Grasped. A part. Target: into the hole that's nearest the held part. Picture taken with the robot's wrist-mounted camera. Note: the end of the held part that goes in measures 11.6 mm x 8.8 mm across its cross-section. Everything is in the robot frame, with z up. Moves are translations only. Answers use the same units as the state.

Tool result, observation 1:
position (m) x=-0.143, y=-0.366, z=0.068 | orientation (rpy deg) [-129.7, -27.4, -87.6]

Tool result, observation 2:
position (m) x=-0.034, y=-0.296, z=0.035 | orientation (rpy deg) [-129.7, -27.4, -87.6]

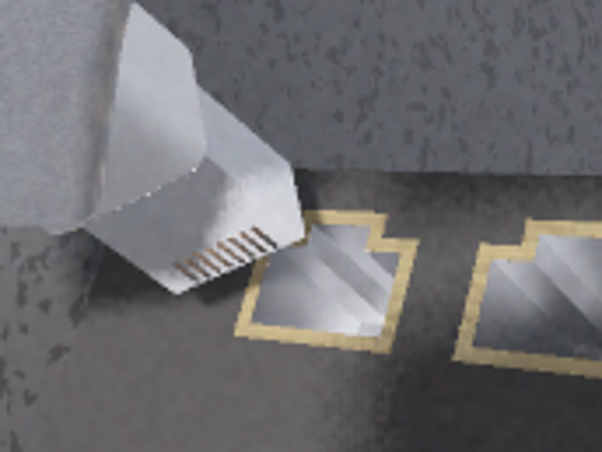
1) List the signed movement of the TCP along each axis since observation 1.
x=0.109, y=0.070, z=-0.033

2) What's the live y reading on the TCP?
-0.296 m

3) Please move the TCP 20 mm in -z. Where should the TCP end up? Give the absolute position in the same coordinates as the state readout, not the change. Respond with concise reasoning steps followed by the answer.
Now at x=-0.034, y=-0.296, z=0.035
Move by x=0.000, y=0.000, z=-0.020
x: -0.034 + 0.000 = -0.034
y: -0.296 + 0.000 = -0.296
z: 0.035 - 0.020 = 0.015
So: x=-0.034, y=-0.296, z=0.015
